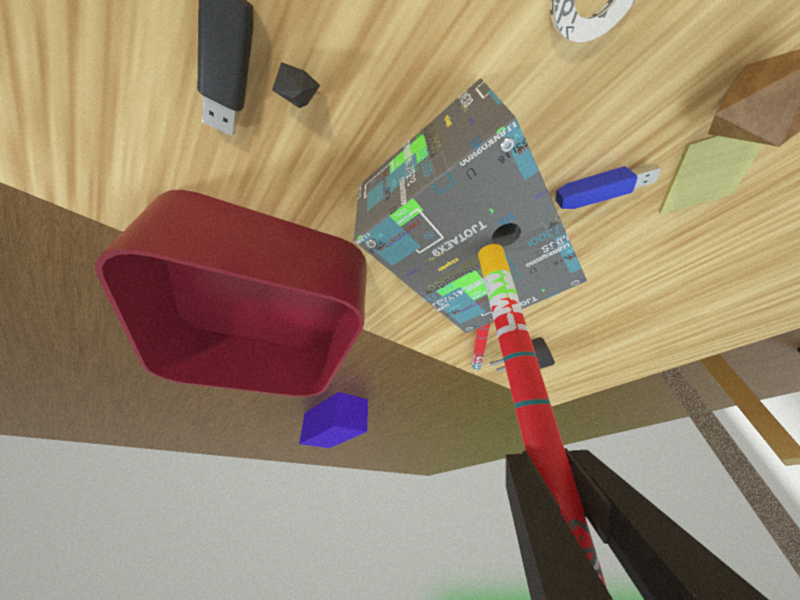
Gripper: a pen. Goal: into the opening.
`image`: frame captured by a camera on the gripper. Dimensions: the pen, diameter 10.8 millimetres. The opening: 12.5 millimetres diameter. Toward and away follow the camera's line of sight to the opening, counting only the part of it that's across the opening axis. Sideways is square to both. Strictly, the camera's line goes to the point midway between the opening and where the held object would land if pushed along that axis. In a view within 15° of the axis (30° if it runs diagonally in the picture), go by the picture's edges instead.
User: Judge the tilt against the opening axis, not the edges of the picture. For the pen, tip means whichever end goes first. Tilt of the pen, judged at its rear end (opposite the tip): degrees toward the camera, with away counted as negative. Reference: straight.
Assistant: -8°

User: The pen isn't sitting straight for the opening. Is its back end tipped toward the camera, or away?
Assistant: Away

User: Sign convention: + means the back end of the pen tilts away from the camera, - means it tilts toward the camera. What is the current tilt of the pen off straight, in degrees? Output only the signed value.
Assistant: +8

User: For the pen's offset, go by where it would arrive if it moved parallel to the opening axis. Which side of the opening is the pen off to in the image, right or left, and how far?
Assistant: Left, 8.6 mm

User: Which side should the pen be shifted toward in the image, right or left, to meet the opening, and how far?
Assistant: Right, 8.6 mm

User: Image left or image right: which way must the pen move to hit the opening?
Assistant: Image right

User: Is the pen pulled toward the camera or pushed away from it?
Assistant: pushed

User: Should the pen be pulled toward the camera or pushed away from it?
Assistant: pulled

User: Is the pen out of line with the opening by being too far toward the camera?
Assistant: No

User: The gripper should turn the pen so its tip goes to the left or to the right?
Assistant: So the tip goes to the left.

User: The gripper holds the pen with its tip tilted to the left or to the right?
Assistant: The tip is tilted to the right.
